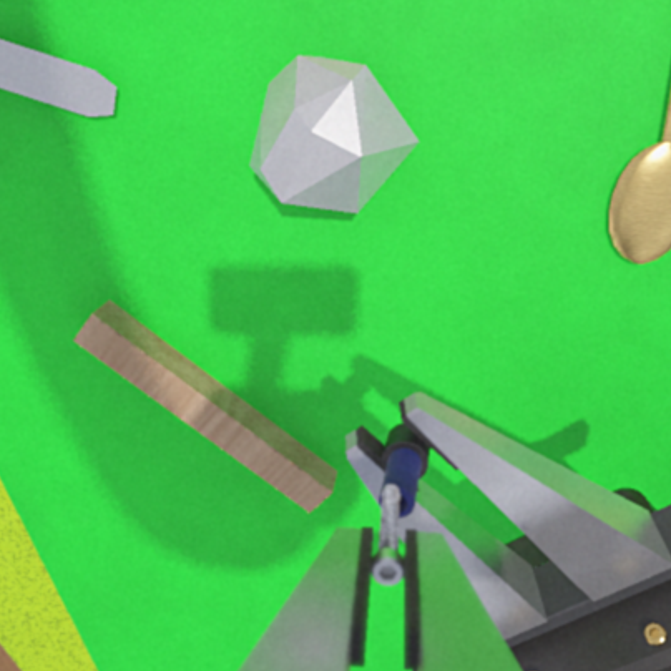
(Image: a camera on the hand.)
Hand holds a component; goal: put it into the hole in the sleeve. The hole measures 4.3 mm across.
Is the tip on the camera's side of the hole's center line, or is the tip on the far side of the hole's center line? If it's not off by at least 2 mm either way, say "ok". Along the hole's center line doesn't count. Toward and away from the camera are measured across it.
Camera's side
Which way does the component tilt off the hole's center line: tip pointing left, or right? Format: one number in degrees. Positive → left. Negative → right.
5
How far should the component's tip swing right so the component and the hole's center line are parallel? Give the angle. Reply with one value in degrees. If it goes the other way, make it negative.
5
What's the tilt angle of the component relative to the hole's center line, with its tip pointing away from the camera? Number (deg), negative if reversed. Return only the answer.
5
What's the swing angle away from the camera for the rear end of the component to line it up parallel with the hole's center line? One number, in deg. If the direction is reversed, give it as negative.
5
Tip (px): [390, 492]
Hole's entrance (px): [396, 503]
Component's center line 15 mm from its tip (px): [388, 543]
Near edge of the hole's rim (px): [398, 494]
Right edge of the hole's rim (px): [407, 506]
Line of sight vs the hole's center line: 36°
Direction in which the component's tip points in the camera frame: [0.06, -0.27, 0.96]
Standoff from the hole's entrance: 9 mm
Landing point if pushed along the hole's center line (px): [396, 465]
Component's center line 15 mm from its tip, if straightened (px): [378, 548]
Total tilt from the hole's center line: 7°
